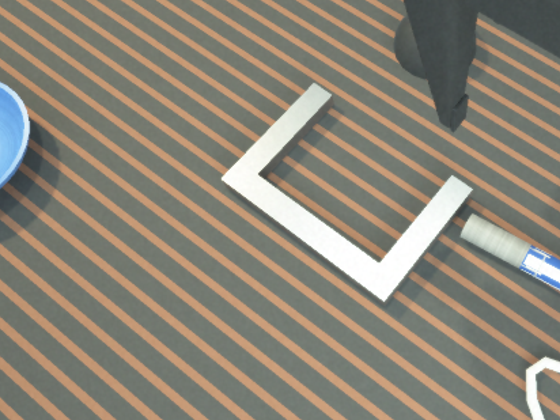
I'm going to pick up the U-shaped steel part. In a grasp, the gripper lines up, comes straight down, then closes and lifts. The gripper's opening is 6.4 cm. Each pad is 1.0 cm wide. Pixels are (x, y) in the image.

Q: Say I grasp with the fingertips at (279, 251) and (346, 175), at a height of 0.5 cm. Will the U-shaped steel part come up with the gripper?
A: Yes.
